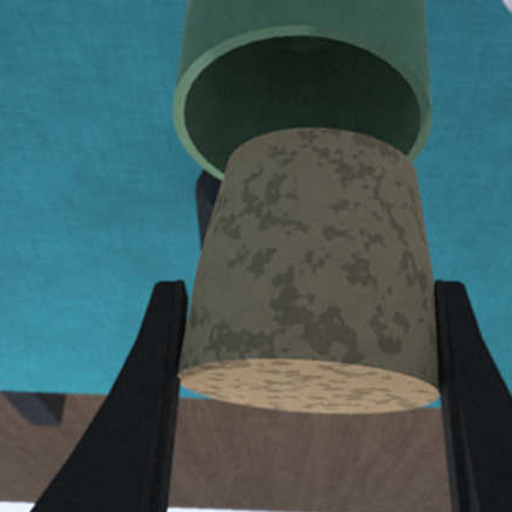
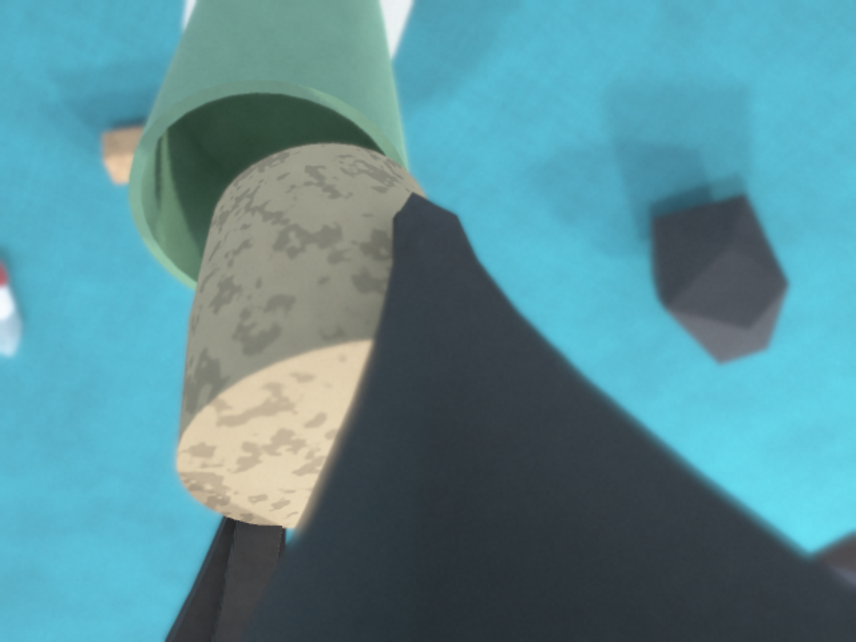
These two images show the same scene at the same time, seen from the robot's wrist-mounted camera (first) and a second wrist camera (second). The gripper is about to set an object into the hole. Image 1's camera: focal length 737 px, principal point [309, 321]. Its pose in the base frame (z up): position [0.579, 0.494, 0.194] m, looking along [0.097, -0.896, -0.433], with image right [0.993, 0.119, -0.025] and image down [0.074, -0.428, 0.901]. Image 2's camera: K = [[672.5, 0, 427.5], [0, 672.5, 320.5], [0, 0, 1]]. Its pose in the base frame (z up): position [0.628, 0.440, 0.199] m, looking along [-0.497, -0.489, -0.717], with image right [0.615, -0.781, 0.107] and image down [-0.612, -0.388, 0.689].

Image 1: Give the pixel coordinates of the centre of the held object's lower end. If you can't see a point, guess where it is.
[321, 178]

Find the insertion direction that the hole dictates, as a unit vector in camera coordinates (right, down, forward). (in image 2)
[-0.11, -0.69, 0.72]

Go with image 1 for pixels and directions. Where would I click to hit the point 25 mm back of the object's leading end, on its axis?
[309, 363]

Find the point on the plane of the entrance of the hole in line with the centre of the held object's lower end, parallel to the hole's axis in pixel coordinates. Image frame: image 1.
[322, 152]

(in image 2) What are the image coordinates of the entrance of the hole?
[276, 213]

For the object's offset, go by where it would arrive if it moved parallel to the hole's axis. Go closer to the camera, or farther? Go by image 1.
Closer.

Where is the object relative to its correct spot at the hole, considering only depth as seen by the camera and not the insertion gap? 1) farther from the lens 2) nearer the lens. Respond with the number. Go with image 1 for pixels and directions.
1

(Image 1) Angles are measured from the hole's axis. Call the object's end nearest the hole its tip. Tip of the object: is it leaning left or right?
Right.

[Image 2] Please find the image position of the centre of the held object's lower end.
[324, 234]

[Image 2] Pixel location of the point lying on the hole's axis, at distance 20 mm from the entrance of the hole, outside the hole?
[264, 332]

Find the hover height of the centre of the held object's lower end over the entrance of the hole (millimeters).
4 mm

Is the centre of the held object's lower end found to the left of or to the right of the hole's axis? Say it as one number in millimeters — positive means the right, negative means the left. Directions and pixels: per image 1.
+3

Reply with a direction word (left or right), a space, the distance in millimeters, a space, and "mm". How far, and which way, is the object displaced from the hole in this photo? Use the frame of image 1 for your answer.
right 3 mm

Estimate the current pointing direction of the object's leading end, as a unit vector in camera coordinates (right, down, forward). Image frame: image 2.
[-0.22, -0.76, 0.62]

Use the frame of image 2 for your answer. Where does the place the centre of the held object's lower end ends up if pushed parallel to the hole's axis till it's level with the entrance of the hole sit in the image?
[324, 213]

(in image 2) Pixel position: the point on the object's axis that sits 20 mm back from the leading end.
[349, 374]

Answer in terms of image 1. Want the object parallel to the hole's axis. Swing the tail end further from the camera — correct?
no

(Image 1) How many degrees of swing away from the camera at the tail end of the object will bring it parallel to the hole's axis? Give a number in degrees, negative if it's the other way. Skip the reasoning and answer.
-9

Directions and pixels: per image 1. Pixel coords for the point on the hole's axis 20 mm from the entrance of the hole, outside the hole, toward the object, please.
[297, 262]

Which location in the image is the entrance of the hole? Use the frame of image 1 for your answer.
[302, 127]
